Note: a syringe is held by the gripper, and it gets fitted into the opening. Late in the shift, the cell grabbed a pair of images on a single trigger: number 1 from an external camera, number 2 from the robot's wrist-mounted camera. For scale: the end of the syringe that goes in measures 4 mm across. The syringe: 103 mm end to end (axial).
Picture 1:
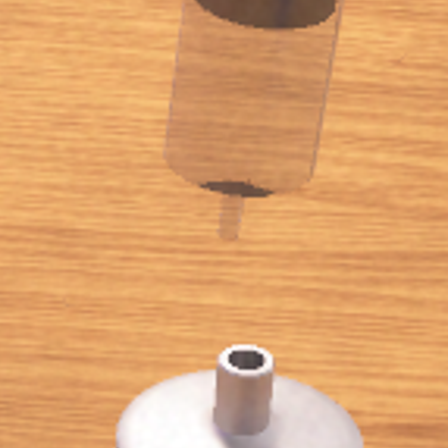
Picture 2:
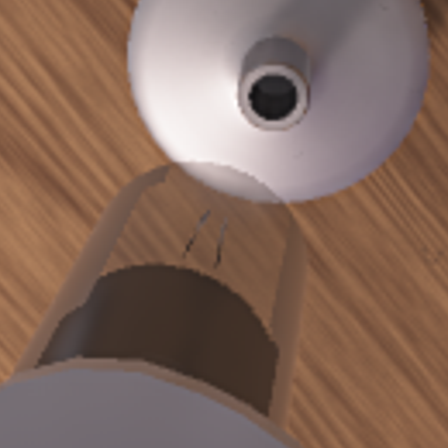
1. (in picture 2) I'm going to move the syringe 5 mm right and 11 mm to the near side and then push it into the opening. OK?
No. Swing the syringe's back end 2.9 deg right and 2.1 deg to the far side, pivoting on its leading end. Then make that move, and guide it straight in.
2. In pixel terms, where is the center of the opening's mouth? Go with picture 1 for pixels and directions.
(246, 359)
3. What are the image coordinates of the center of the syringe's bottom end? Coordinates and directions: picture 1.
(227, 235)
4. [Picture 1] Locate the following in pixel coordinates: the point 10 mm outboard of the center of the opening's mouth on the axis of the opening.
(251, 306)
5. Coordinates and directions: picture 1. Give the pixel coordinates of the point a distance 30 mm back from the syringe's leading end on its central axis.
(253, 64)
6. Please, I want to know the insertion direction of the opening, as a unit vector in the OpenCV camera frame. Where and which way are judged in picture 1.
[-0.01, 0.79, 0.61]
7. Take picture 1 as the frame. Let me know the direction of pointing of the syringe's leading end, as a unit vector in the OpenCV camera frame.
[-0.07, 0.79, 0.61]
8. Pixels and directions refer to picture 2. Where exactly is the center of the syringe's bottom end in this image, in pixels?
(213, 223)
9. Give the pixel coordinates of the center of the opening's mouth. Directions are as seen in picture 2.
(273, 97)
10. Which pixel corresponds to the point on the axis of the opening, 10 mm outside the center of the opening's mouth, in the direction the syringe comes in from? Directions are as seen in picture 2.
(270, 122)
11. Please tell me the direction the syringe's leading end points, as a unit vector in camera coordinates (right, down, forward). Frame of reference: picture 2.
[0.14, -0.30, 0.94]
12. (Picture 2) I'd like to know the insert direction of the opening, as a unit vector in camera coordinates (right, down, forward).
[0.09, -0.35, 0.93]
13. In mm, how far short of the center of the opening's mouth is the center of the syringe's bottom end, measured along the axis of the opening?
16 mm
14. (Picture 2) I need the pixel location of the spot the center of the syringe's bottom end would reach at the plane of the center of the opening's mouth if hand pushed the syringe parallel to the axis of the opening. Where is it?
(221, 176)
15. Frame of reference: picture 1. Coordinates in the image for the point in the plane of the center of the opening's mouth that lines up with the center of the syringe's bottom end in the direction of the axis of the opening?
(221, 318)
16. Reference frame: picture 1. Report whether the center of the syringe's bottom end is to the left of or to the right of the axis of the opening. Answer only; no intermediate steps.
Left
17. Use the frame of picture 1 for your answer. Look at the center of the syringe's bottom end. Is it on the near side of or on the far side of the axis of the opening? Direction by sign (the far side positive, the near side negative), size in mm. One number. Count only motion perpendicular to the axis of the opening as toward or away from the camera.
12
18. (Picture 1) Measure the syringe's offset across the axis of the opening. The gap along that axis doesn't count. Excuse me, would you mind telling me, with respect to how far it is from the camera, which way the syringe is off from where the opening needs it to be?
Too far from the camera
